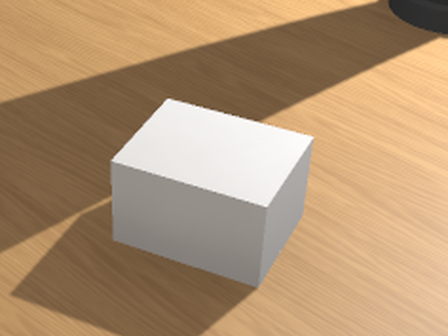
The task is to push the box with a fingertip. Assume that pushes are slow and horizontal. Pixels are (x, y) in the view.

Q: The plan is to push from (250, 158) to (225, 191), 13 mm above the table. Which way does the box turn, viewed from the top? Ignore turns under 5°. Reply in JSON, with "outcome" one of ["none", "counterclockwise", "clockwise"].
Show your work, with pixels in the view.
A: In the view, it goes mostly down.
The center of mass is at (211, 189). Projected to the push's height, it's at (210, 208).
The push's line passes through the center of mass.
Pushing down, through the center of mass, slides it with almost no turn.
Answer: {"outcome": "none"}
